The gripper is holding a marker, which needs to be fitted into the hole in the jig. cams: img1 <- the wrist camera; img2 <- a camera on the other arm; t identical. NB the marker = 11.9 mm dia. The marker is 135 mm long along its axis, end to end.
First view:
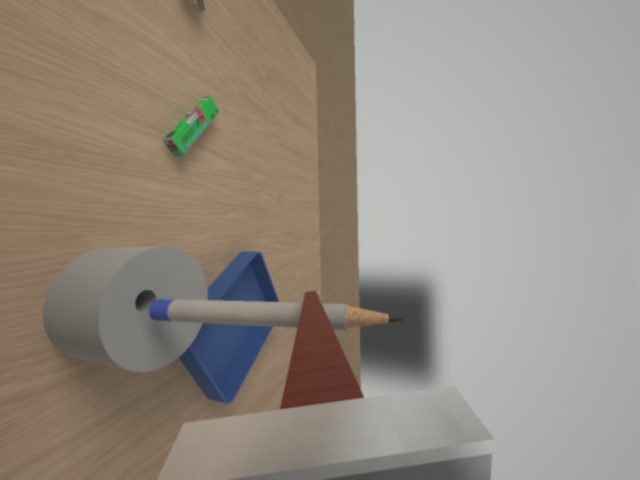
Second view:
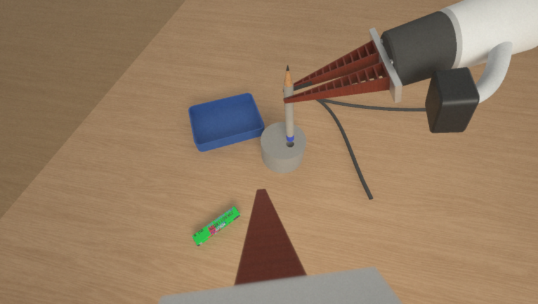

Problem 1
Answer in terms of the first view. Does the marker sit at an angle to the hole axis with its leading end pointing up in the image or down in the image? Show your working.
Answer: Leading end at (156, 309)
50 mm back along its center line: (233, 312)
If it were straight, that would be at (228, 317)
The difference has a component of 5.3 px up in the image
At about 2.03 px/mm, that's 5.3 / 2.03 = 2.6 mm
Its rear end leans asin(2.6 / 50) = 3° that way, so its leading end points down in the image
=> down
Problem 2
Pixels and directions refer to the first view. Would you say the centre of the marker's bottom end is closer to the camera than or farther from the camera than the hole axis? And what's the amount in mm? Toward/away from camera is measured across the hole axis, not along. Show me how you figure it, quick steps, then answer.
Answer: The first view: leading end at (156, 309), hole at (145, 301)
The second view: leading end at (290, 139), hole at (290, 143)
Let g be the gap along the axis, d the offset away from the first view's camera, and s the offset downward in the first view
s ≈ 4.2 mm
In the first view it looks 6.1 mm out along the axis: 0.62 g + 0.78 d - 0.01 s = 6.1
In the second view it looks -0.8 mm across the axis (right is positive): -0.93 d + 0.38 s = -0.8
Solving: g = 6.7 mm, d = 2.6 mm
=> farther, 2.6 mm
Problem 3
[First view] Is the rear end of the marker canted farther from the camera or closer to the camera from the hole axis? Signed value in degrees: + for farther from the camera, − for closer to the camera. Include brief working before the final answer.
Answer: Leading end at (156, 309)
50 mm back along its center line: (233, 312)
If it were straight, that would be at (228, 317)
The difference has a component of 4.8 px farther from the camera
At about 1.21 px/mm, that's 4.8 / 1.21 = 4.0 mm
Its rear end leans asin(4.0 / 50) = 5° that way, so its leading end points closer to the camera
=> 5
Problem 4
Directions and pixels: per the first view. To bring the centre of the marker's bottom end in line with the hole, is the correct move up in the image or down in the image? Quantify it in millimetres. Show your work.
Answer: Leading end at (156, 309), hole at (145, 301)
Gap along the axis ≈ 6.7 mm
Pushed straight in, it lands at (147, 308)
Its miss has a component of 7.6 px down in the image
Scale that way ≈ 1.83 px/mm
Offset = 7.6 / 1.83 = 4.2 mm
=> up, 4.2 mm
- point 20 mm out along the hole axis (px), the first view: (172, 303)
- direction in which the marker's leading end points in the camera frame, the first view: [-0.96, 0.03, 0.26]
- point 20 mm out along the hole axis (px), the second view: (291, 136)
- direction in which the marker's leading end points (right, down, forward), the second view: [0.10, 0.53, 0.84]
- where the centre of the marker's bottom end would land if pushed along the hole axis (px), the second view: (289, 141)
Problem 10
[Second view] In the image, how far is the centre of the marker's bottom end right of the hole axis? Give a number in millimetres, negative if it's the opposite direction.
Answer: -0.8
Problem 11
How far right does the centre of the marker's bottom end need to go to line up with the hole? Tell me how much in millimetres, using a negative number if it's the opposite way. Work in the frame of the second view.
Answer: 0.8
